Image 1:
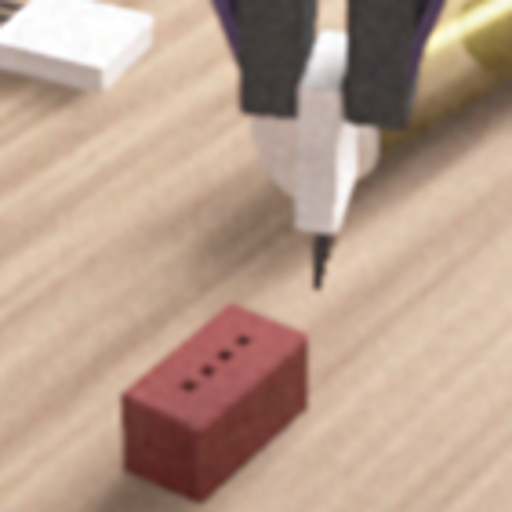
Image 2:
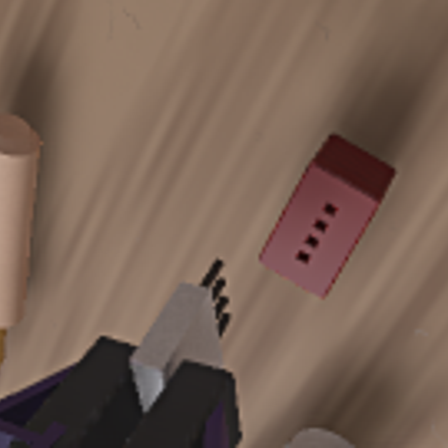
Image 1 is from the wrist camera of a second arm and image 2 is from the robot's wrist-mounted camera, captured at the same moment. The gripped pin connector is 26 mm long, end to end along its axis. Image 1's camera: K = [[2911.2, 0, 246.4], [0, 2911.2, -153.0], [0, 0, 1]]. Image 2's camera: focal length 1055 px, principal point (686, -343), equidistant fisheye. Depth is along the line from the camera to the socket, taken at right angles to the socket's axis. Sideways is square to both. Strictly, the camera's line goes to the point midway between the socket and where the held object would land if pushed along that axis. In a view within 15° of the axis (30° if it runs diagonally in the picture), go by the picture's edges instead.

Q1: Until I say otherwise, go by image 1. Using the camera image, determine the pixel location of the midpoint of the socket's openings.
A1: (215, 362)
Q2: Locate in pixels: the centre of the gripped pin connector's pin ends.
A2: (324, 266)
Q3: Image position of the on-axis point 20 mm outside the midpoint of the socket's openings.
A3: (214, 215)
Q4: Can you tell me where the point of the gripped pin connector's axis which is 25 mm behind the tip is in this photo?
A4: (329, 68)
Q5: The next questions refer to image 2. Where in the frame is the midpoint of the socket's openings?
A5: (316, 233)
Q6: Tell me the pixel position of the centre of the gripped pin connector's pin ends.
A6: (223, 289)
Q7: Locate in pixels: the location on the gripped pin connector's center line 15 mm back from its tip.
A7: (185, 353)
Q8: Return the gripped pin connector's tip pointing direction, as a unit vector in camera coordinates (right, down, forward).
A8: [-0.02, -0.09, 1.00]
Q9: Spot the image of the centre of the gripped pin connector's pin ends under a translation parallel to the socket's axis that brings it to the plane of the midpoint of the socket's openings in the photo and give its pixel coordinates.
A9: (246, 257)
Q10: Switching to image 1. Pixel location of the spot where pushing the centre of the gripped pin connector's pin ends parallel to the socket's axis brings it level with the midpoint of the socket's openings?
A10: (323, 336)
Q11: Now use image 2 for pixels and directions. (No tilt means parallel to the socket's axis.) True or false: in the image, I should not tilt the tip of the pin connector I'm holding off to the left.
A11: True
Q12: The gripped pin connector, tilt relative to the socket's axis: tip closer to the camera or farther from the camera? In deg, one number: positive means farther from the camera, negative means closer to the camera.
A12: -5
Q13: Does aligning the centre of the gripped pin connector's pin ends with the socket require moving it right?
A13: yes
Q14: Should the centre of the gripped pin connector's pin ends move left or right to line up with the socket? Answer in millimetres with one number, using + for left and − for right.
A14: -6.7
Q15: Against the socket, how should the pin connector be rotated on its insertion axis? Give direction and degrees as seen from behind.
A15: Clockwise 25°
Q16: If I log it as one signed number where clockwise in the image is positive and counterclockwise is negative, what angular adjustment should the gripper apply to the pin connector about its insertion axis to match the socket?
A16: 25°
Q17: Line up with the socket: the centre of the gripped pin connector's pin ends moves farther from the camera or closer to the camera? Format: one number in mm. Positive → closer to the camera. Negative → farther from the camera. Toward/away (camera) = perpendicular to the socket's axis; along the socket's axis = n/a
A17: +11.6
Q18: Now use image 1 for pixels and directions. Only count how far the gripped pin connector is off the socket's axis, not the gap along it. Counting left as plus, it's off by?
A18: -12.4 mm
